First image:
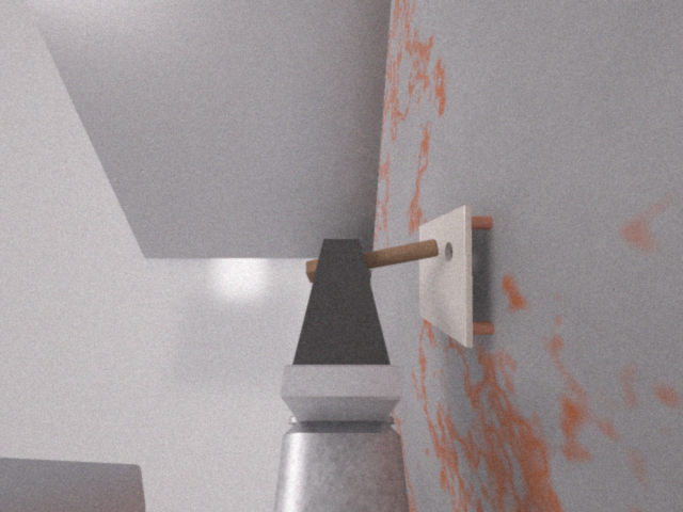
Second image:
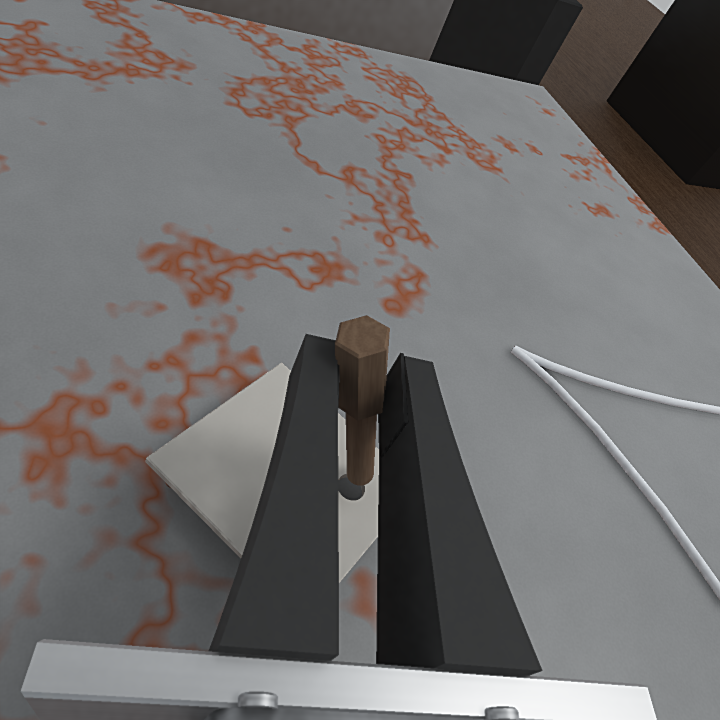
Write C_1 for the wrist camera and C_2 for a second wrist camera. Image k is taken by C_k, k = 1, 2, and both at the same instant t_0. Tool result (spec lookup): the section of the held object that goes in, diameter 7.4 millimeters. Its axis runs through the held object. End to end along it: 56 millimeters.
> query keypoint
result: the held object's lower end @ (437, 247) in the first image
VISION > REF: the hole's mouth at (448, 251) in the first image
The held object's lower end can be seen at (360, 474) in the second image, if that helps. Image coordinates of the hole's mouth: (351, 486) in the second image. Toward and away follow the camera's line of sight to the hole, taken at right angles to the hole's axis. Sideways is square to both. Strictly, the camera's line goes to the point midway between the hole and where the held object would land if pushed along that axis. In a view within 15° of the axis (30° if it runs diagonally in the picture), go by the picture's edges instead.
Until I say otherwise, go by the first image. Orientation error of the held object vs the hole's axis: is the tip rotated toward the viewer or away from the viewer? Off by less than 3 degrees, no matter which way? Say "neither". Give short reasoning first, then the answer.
If it were straight, the held object would be seen about 71° from end-on
It's seen about 85° from end-on
Its back end leans 85 - 71 = 14° away from the viewer, so its tip points toward the viewer
Answer: toward

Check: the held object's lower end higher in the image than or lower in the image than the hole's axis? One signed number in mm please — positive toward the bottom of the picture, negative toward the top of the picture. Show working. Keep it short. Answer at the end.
Tip at (437, 247), hole at (448, 251)
Gap along the axis ≈ 4.6 mm
Pushed straight in, it lands at (448, 247)
Its miss has a component of 4.6 px toward the top of the picture
Scale that way ≈ 2.46 px/mm
Offset = 4.6 / 2.46 = 1.9 mm
Answer: -1.9
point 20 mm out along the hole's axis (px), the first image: (399, 251)
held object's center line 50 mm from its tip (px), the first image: (322, 269)
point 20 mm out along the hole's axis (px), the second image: (376, 451)
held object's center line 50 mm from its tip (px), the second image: (362, 355)
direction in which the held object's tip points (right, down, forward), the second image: [-0.01, 0.64, 0.76]
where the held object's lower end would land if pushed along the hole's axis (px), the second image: (354, 482)

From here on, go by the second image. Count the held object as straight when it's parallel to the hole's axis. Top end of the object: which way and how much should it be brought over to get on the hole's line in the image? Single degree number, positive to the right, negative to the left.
16°

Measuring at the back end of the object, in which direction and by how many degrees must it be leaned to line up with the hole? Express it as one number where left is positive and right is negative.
-16°
